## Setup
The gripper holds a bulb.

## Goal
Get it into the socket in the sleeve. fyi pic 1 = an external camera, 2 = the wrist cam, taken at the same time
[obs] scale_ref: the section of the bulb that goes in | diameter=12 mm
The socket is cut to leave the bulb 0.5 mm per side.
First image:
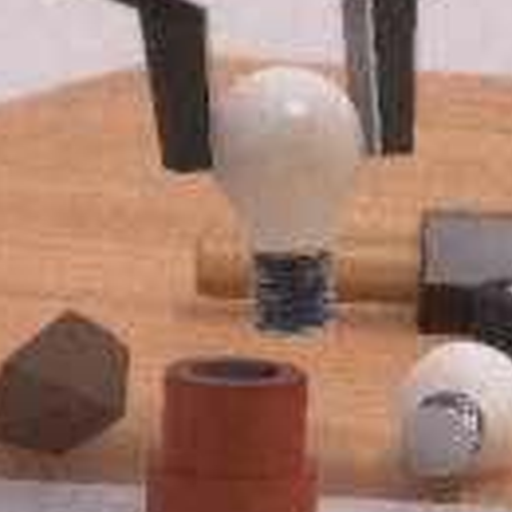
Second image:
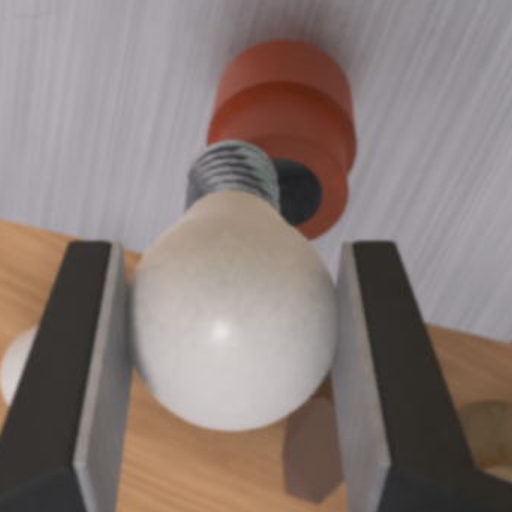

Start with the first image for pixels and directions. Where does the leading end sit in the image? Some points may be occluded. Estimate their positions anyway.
(293, 327)
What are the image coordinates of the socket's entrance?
(236, 370)
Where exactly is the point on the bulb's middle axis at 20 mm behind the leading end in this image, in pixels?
(286, 186)
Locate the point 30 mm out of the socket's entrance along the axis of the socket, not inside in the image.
(244, 161)
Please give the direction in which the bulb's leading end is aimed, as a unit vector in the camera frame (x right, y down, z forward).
[0.07, 0.97, 0.24]
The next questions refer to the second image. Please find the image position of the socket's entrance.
(278, 194)
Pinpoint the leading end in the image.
(232, 176)
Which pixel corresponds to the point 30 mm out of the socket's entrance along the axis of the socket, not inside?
(270, 352)
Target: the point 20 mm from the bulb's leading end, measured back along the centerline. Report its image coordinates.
(232, 278)
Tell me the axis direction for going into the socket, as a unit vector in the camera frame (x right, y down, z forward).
[0.09, -0.51, 0.85]
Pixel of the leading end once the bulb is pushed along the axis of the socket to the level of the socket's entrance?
(236, 144)
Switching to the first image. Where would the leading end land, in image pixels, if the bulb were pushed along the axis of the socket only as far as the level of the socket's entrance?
(290, 383)
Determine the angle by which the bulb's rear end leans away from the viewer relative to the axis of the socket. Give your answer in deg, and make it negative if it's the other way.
-1.9
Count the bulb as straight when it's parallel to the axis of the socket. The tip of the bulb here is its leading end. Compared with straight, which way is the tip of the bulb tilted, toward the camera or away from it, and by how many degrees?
Away from the camera, 1.9°
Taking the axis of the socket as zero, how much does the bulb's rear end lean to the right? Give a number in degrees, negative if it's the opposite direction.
-4.7
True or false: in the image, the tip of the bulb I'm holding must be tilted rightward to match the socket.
False
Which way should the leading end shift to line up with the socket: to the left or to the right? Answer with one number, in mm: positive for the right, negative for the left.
-7.7
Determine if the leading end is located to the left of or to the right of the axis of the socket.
Right
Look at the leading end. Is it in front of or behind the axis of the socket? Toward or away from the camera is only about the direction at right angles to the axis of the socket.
In front
